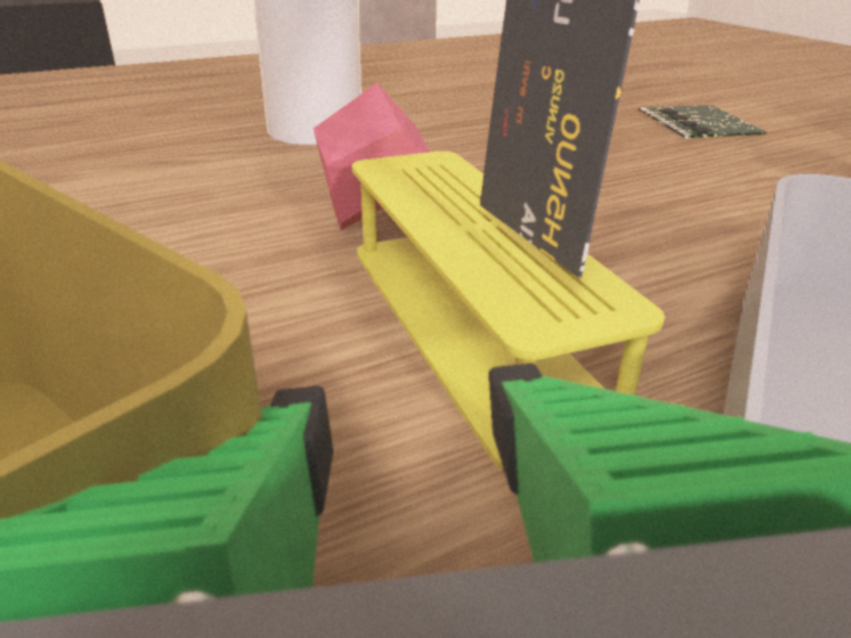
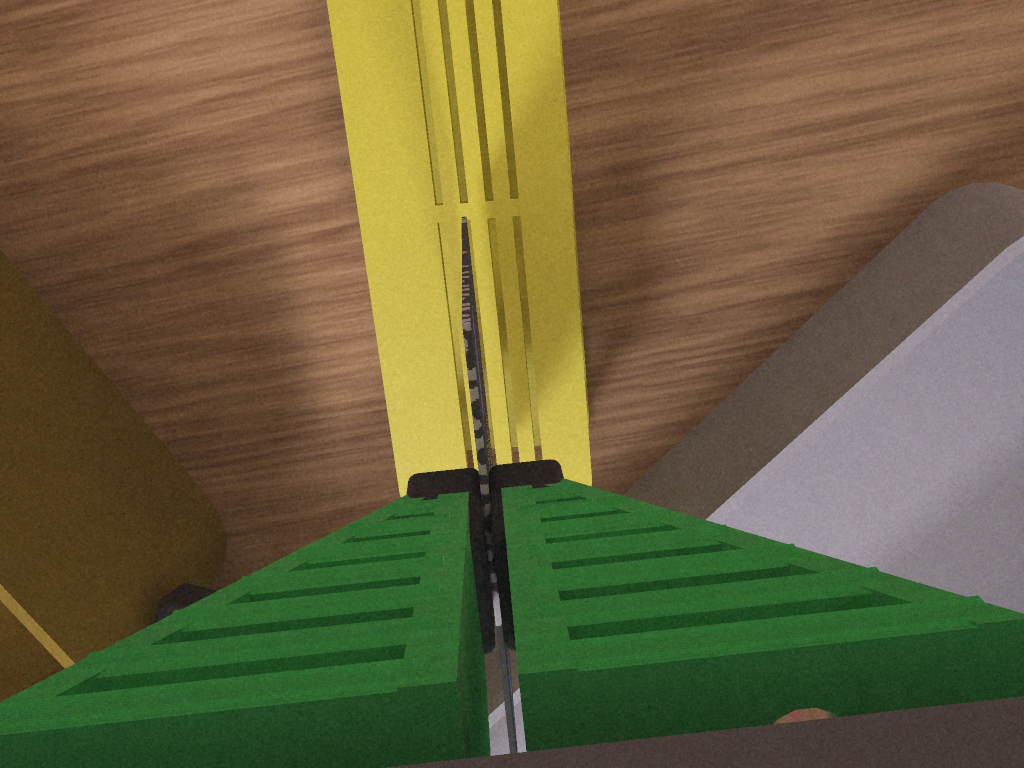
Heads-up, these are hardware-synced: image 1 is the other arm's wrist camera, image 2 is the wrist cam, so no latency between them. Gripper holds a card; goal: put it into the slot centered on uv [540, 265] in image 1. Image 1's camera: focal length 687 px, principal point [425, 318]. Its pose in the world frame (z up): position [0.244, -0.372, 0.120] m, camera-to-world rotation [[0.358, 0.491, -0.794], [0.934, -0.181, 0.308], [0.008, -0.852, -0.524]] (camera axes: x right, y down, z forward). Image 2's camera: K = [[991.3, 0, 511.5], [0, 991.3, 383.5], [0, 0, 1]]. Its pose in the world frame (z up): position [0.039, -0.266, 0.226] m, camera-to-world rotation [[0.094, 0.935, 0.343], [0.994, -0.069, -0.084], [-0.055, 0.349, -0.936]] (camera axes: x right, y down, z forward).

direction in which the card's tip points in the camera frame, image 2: [-0.05, -0.29, 0.96]
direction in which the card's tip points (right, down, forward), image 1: [-0.09, 0.89, 0.44]
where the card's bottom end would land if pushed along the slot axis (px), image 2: [482, 343]

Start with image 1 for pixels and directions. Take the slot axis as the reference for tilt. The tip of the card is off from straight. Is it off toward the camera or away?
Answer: toward

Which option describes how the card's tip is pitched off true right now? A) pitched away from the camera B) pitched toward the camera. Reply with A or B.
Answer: B
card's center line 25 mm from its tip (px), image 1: [539, 142]

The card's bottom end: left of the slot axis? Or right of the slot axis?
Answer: left

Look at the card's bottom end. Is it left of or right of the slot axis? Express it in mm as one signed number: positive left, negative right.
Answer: 4.9
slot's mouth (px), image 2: [504, 352]
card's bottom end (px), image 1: [524, 237]
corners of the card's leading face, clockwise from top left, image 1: [481, 207], [483, 207], [578, 276], [575, 276]
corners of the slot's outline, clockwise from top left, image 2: [487, 222], [495, 221], [520, 470], [513, 471]

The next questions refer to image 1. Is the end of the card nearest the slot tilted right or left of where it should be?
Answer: left

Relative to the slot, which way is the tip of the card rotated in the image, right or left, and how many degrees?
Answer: Left, 4 degrees
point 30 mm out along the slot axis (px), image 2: [494, 407]
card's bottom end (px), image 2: [479, 355]
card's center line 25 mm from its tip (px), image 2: [481, 393]
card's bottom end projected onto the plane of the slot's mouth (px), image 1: [521, 263]
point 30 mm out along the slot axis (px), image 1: [551, 155]
